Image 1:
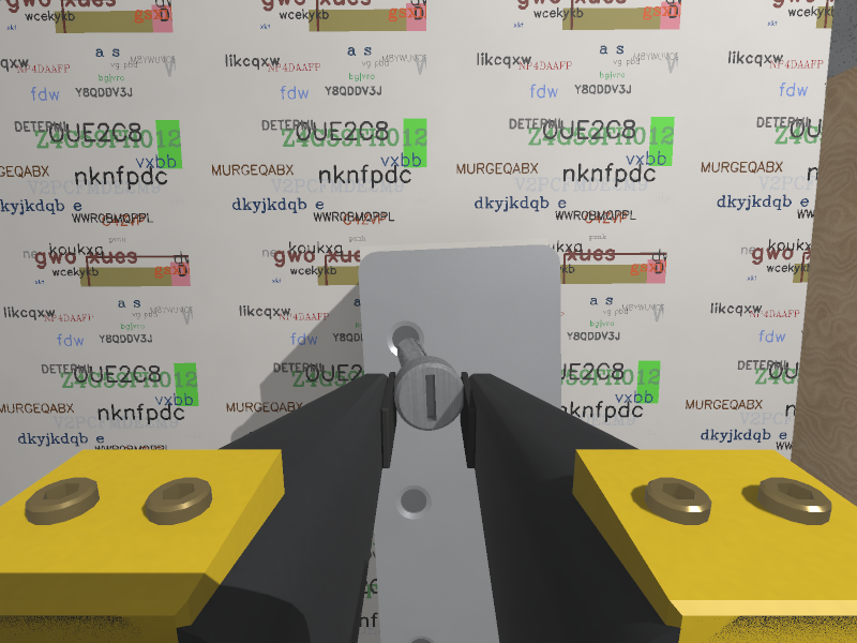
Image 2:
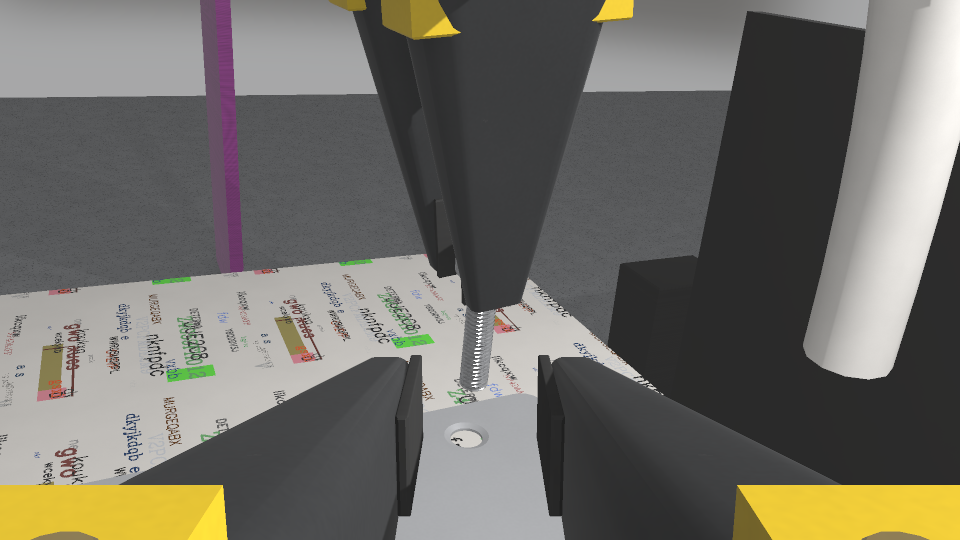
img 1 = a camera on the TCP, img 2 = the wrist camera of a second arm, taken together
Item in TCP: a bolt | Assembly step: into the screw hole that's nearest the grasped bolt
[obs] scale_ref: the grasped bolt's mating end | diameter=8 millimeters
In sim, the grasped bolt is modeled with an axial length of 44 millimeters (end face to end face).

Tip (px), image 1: (409, 350)
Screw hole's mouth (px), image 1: (405, 339)
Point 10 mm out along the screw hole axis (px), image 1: (404, 344)
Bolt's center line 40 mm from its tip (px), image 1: (428, 392)
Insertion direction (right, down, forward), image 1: [0.00, -0.12, 0.99]
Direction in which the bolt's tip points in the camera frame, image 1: [-0.14, -0.17, 0.97]
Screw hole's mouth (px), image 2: (466, 435)
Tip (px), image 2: (473, 382)
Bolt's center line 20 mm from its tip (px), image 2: (479, 324)
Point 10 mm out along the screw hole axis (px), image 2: (468, 405)
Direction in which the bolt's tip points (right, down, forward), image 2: [-0.08, 0.84, 0.53]
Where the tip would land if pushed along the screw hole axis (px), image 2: (468, 439)
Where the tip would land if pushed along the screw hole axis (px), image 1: (411, 340)
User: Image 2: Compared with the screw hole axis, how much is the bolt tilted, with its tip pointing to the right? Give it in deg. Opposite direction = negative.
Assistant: -1
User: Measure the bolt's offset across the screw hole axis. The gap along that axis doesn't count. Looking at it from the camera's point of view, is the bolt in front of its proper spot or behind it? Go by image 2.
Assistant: front
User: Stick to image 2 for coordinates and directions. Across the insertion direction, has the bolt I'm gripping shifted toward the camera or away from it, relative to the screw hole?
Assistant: It has shifted toward the camera.
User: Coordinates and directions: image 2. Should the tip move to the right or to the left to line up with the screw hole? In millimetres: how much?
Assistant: Left, 1 mm
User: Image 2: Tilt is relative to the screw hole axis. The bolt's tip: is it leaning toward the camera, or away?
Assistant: away
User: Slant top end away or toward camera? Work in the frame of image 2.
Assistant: away
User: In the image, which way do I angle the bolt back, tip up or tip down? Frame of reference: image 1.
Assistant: Tip down
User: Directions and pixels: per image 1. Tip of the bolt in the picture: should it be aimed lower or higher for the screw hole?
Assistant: lower
